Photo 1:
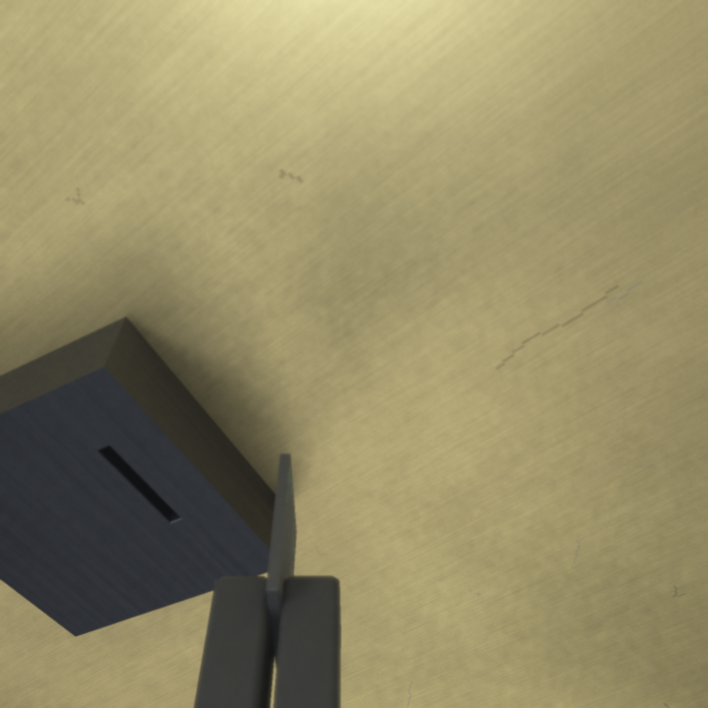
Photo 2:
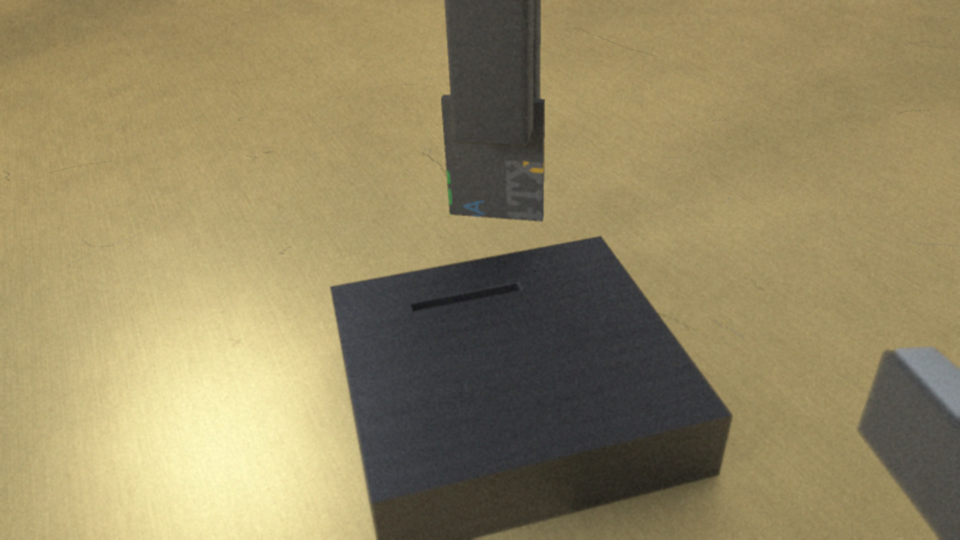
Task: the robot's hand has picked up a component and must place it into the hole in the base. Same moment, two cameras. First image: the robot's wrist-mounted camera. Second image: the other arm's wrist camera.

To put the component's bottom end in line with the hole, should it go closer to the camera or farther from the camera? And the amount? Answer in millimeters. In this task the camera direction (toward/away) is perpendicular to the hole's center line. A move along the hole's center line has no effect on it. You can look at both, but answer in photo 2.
Closer, 30.3 mm

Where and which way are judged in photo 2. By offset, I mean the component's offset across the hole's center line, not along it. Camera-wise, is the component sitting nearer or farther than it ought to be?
farther

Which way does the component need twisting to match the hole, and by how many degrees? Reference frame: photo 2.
Counterclockwise, 27°

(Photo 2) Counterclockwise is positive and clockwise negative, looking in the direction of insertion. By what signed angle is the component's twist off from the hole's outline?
-27°

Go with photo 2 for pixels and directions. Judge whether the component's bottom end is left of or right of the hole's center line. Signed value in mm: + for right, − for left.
7.9

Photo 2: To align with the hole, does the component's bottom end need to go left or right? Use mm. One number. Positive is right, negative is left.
-7.9
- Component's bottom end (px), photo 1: [288, 493]
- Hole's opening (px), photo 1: [141, 486]
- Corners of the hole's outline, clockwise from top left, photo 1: [97, 450], [109, 446], [181, 518], [170, 522]
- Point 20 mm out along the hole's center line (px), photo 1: [117, 564]
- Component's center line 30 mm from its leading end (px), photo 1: [278, 621]
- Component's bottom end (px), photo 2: [496, 216]
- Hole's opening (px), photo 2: [466, 296]
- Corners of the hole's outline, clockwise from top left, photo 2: [410, 303], [517, 282], [521, 289], [413, 311]
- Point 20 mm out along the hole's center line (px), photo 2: [461, 220]
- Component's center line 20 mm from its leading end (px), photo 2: [494, 145]
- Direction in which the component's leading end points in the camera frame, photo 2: [0.04, 0.81, 0.59]
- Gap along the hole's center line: 1.7 mm
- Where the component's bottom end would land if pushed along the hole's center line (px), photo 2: [496, 222]
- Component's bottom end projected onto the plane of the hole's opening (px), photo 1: [289, 488]

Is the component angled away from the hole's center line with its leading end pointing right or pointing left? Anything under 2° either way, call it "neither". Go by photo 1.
neither
